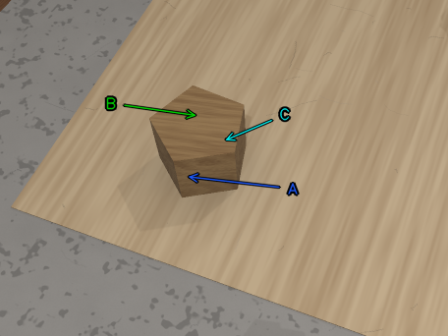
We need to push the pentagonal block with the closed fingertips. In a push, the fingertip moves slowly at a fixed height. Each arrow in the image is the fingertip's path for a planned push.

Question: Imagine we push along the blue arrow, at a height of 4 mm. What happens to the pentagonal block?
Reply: It slides, and turns clockwise by about 45° (seen from above).
